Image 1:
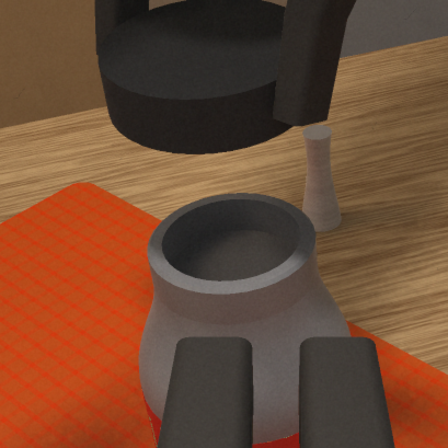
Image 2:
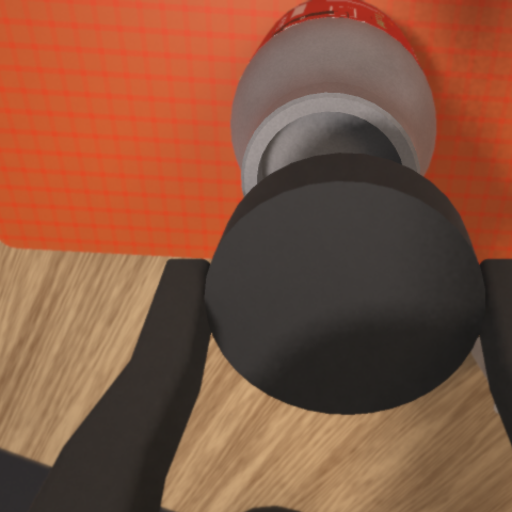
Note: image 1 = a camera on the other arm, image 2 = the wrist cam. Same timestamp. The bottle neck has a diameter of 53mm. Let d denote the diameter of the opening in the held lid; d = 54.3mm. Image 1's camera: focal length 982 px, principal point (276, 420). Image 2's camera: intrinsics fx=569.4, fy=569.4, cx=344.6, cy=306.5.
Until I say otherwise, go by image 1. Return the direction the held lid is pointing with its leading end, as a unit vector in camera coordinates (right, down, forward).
[0.07, 0.68, 0.73]
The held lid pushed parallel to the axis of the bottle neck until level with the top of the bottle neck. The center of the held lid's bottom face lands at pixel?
(228, 228)
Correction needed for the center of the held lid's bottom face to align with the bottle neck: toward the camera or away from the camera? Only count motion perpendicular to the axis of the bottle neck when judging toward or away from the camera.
Toward
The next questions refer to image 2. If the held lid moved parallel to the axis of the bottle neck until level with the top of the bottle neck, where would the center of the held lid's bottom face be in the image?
(345, 198)
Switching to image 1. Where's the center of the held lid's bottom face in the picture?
(211, 98)
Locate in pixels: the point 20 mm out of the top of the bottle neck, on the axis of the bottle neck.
(223, 182)
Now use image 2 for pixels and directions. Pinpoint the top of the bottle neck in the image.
(331, 186)
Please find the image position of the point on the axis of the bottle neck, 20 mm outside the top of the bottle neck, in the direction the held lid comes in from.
(329, 216)
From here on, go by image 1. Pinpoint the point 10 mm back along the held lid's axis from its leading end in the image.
(207, 65)
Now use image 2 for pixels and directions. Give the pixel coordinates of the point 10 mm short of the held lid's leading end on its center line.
(345, 298)
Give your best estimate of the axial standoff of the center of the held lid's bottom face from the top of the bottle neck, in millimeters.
44.0
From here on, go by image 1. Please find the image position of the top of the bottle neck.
(230, 238)
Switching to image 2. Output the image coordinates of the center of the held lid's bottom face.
(345, 275)
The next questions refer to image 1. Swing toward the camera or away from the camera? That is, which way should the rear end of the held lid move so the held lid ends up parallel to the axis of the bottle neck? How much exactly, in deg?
1° away
